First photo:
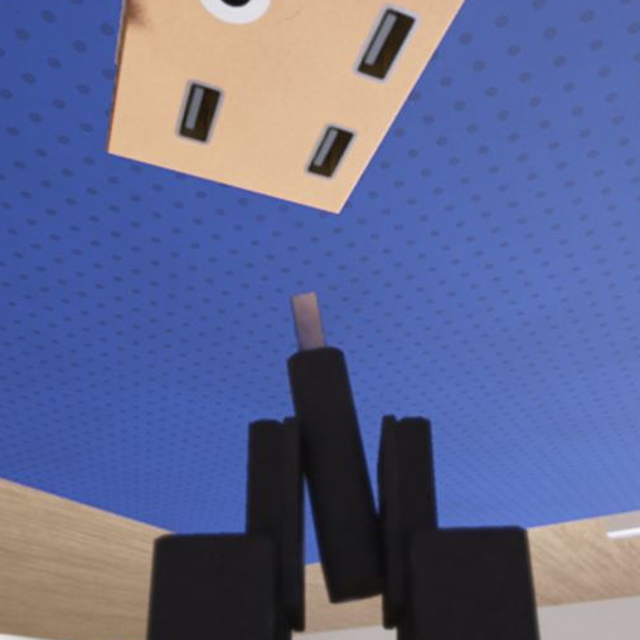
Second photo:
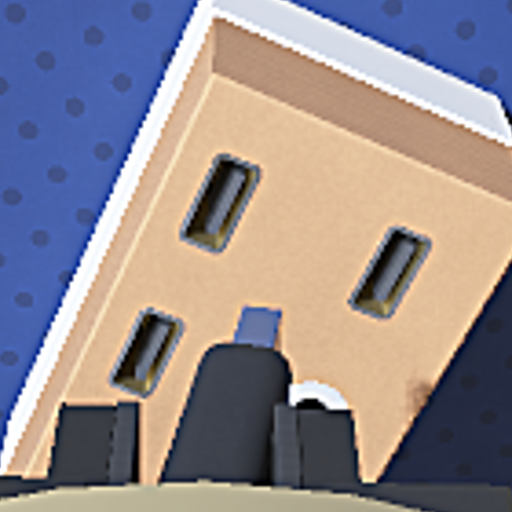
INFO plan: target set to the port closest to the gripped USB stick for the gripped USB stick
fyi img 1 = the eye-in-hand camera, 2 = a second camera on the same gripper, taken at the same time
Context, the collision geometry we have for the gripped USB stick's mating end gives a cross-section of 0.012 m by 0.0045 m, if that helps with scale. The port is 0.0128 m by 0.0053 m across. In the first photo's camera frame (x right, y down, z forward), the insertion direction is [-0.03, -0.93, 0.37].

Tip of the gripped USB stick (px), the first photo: (304, 312)
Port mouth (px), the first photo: (330, 152)
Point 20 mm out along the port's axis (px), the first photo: (331, 236)
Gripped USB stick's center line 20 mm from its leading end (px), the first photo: (324, 414)
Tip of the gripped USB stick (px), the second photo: (261, 353)
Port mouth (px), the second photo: (219, 204)
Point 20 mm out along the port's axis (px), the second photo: (218, 276)
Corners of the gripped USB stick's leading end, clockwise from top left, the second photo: (242, 304), (283, 308), (278, 400), (239, 395)
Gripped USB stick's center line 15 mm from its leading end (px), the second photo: (240, 427)
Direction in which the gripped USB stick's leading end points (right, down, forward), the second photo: [0.10, -0.50, 0.86]
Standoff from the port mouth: 36.7 mm
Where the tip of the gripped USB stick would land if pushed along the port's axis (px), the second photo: (256, 208)
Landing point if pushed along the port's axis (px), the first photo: (304, 151)

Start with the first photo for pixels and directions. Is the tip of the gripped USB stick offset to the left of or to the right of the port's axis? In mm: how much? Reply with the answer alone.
4.9 mm left

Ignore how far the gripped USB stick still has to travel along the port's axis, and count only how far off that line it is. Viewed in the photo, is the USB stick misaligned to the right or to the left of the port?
Left

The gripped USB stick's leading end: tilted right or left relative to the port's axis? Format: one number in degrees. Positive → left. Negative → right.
9

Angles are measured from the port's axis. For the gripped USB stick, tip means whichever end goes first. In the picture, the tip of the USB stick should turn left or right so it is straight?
right

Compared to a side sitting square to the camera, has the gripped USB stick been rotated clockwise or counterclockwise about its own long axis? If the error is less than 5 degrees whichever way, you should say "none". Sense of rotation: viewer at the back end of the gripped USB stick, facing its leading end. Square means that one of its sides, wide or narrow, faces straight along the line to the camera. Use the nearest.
none

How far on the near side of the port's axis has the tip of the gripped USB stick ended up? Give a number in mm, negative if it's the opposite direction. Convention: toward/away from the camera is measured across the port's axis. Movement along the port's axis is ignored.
0.3

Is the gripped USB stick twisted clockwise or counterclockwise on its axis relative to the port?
Counterclockwise

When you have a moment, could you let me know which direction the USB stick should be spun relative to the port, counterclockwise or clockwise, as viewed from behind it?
Clockwise
